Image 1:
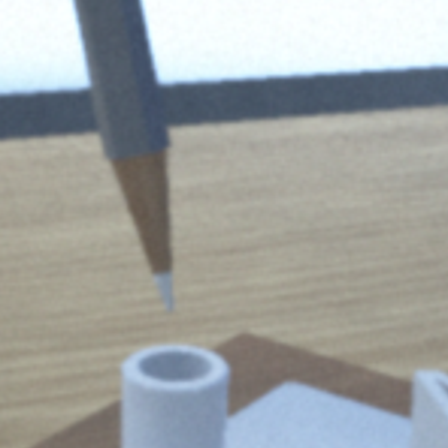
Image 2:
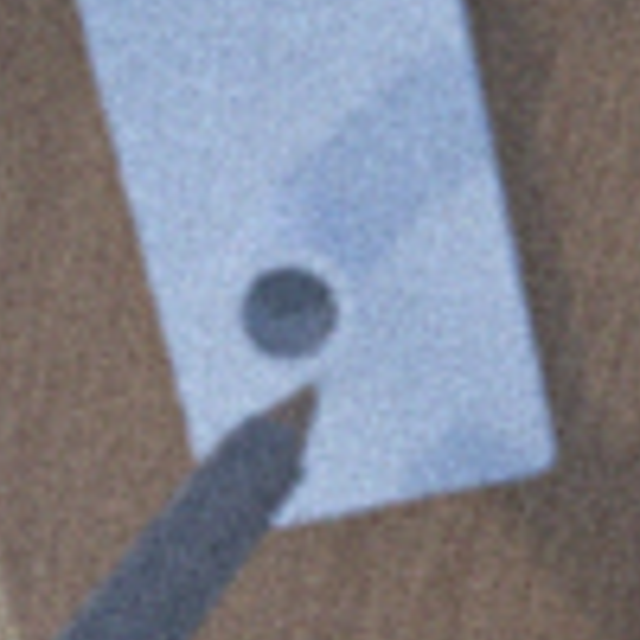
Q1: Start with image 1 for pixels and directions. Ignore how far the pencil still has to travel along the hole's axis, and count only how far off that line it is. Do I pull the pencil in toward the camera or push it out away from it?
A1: Push it out away from the camera, 6 mm.
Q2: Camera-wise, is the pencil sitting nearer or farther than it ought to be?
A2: nearer
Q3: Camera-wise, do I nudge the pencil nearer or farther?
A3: farther
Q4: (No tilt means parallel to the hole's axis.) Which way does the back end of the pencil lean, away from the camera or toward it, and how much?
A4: Away from the camera, 8 degrees.
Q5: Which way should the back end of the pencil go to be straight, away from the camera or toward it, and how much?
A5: Toward the camera, 8 degrees.
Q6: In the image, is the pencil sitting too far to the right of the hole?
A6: No
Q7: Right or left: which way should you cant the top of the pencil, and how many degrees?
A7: Right, 12 degrees
